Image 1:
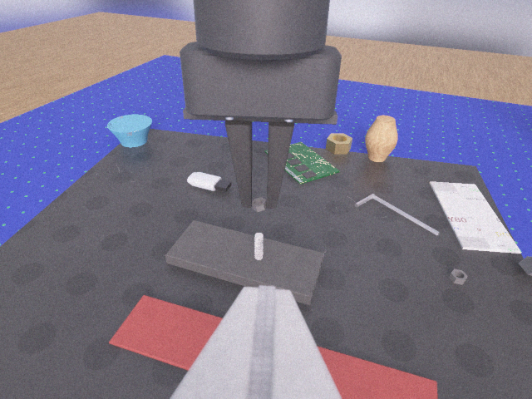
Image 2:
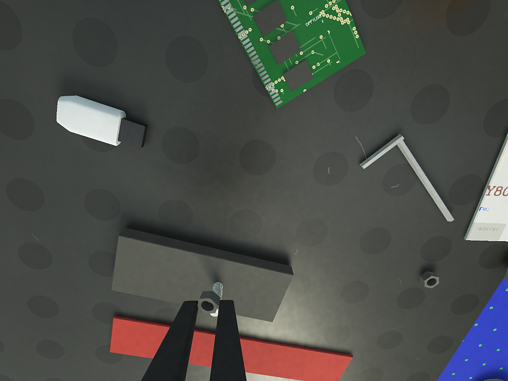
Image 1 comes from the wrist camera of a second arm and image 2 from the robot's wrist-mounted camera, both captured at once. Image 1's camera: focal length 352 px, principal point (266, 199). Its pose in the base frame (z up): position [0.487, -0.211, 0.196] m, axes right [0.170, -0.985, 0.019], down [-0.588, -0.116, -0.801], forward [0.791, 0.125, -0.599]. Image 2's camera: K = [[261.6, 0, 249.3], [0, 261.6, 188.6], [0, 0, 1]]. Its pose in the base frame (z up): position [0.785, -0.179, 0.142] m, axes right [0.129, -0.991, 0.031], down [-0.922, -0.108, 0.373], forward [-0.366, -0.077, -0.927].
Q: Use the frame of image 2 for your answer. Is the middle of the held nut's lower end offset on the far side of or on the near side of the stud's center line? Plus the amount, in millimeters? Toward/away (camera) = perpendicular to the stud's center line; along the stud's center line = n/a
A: 19.4 mm to the near side
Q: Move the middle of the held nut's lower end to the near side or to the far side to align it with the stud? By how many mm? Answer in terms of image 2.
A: 19.4 mm to the far side
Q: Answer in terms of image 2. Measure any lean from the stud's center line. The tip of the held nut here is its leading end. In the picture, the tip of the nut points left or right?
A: right
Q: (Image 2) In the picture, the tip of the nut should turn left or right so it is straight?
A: left
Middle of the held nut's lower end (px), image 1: (260, 207)
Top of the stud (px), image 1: (259, 235)
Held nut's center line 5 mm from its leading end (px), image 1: (258, 202)
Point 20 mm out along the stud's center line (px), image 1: (259, 212)
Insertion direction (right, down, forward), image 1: [-0.02, 0.80, 0.60]
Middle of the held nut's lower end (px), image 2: (210, 298)
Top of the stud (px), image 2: (214, 312)
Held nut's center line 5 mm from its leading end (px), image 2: (207, 305)
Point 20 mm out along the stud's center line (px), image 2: (211, 345)
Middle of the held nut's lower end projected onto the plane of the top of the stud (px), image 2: (212, 285)
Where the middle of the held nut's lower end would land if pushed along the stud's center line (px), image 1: (259, 217)
